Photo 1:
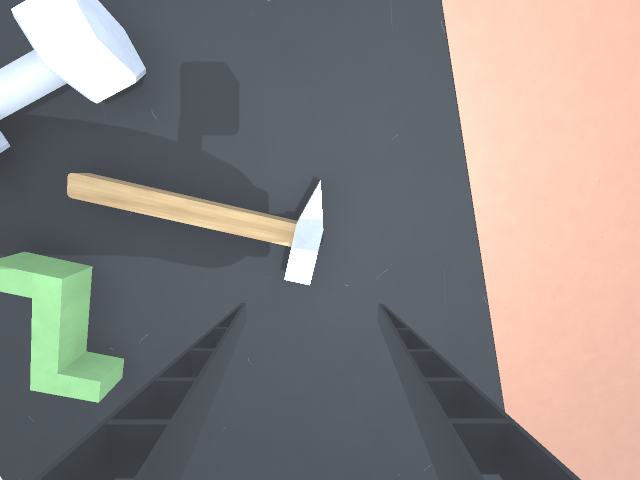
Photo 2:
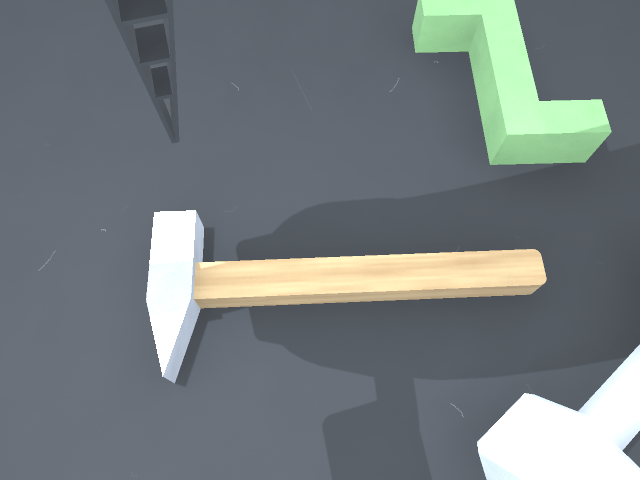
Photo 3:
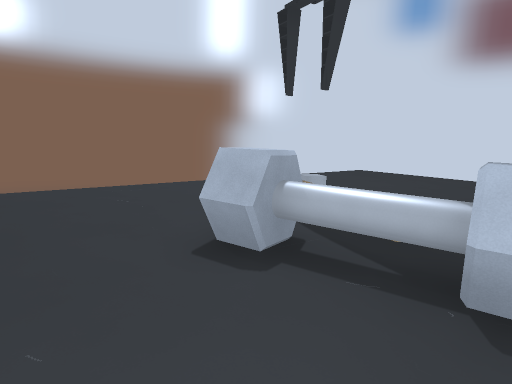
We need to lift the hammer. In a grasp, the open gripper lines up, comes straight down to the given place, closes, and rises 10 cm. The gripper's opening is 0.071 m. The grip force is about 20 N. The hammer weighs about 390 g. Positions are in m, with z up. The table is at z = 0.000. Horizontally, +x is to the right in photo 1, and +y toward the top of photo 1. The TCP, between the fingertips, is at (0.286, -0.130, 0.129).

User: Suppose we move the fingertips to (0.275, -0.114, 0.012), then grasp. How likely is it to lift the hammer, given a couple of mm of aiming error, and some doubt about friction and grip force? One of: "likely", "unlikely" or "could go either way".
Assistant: unlikely

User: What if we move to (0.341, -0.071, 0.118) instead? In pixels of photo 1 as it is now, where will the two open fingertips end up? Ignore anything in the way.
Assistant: (348, 199) and (480, 201)

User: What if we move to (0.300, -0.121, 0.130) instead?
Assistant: (272, 296) and (405, 297)

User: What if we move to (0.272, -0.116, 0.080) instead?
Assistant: (241, 259) and (343, 261)

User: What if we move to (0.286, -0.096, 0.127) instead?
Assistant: (243, 248) and (380, 250)

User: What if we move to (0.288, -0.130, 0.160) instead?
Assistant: (235, 345) and (398, 345)

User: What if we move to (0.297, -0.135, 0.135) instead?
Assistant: (265, 326) and (400, 327)

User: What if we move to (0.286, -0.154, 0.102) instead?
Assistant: (258, 325) and (367, 326)

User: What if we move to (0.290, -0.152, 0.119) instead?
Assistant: (259, 336) and (378, 337)
